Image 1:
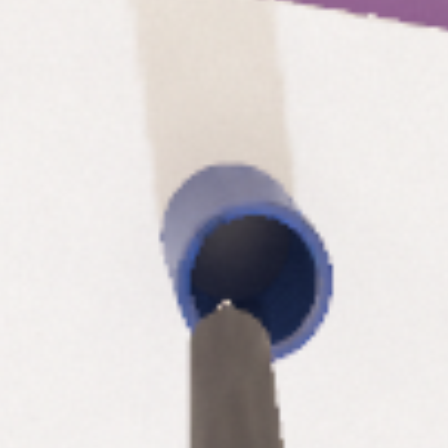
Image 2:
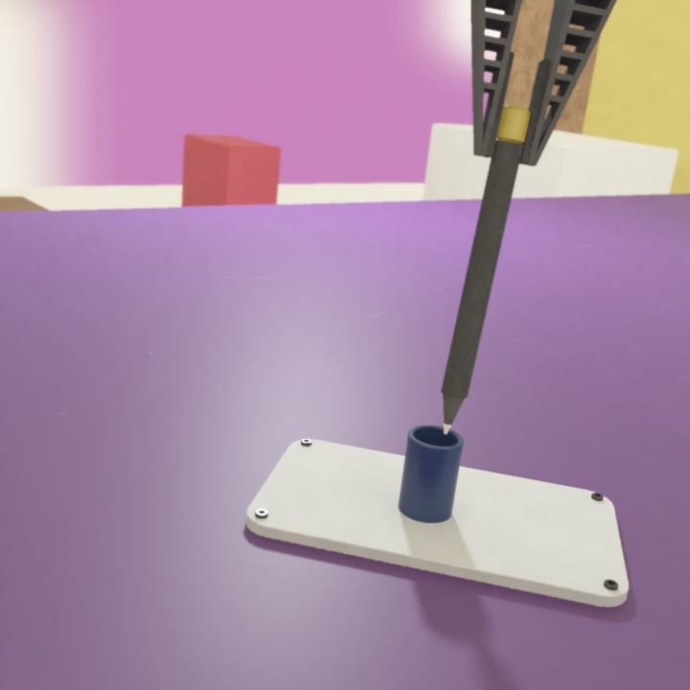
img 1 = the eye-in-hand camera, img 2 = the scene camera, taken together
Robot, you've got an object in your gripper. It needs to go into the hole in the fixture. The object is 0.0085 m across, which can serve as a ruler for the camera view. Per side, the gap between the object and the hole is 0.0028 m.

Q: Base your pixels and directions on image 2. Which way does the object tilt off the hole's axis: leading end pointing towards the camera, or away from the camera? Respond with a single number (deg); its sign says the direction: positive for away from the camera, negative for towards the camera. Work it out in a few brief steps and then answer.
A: Leading end at (445, 433)
50 mm back along its center line: (479, 279)
If it were straight, that would be at (469, 281)
The difference has a component of 4.6 px away from the camera
At about 0.75 px/mm, that's 4.6 / 0.75 = 6.1 mm
Its back end leans asin(6.1 / 50) = 7° that way, so its leading end points towards the camera
Final answer: -7

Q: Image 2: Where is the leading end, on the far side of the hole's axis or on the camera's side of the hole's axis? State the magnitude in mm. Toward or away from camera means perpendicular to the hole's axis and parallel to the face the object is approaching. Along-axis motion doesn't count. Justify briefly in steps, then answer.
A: Image 2: leading end at (445, 433), hole at (435, 435)
Image 1: leading end at (226, 304), hole at (254, 282)
Let g be the gap along the axis, d the offset away from image 2's camera, and s the offset to the right in image 2
s ≈ 2.9 mm
In image 2 it looks 1.3 mm out along the axis: 0.92 g + 0.4 d = 1.3
In image 1 it looks 0.5 mm out along the axis: 0.24 g + 0.79 d - 0.57 s = 0.5
Solving: g = 0.3 mm, d = 2.6 mm
Final answer: Far side, 2.6 mm

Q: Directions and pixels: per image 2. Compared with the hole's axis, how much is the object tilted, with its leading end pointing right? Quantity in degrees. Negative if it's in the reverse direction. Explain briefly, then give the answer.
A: Leading end at (445, 433)
50 mm back along its center line: (479, 279)
If it were straight, that would be at (469, 281)
The difference has a component of 10.0 px right
At about 3.34 px/mm, that's 10.0 / 3.34 = 3.0 mm
Its back end leans asin(3.0 / 50) = 3° that way, so its leading end points left
Final answer: -3
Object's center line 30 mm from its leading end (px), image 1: (234, 421)
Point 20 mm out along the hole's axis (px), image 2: (444, 376)
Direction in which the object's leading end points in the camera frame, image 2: [-0.18, 0.96, 0.21]
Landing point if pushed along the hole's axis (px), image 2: (445, 434)
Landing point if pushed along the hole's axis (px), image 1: (226, 304)

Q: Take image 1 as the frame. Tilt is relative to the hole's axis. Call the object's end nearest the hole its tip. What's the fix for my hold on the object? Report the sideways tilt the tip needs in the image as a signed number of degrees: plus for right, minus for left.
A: -4°

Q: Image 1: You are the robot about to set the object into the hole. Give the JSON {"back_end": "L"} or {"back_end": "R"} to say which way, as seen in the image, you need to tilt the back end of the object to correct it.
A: {"back_end": "R"}

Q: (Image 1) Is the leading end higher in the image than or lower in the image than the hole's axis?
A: Lower

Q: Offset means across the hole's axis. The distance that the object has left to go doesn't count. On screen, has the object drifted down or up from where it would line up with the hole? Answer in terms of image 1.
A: Down
